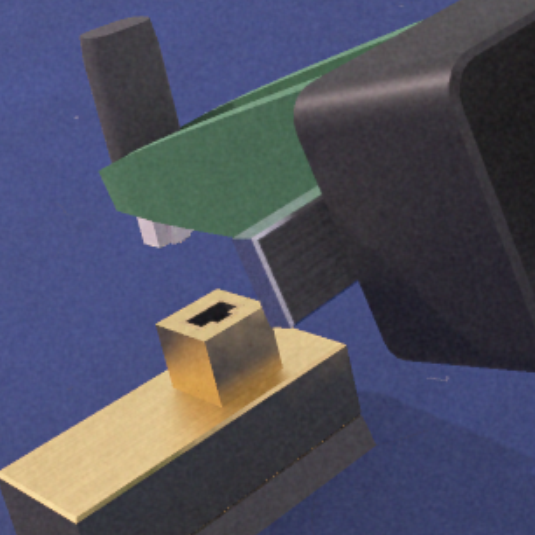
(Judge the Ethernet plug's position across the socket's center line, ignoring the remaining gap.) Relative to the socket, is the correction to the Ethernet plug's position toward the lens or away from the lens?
Toward the lens

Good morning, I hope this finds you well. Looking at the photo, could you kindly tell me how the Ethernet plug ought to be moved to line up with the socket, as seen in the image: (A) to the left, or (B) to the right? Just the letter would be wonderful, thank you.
B

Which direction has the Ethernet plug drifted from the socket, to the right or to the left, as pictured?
It has drifted to the left.

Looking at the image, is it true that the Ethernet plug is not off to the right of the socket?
Yes
